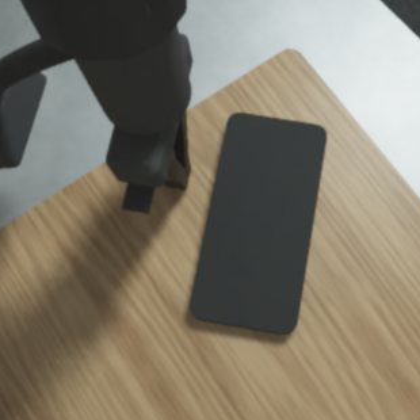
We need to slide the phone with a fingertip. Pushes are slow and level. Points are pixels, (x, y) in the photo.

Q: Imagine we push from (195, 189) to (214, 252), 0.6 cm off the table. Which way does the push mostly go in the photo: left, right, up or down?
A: down

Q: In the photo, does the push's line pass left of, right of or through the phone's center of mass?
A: Left of it

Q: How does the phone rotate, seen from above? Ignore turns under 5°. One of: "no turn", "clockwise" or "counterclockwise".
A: counterclockwise
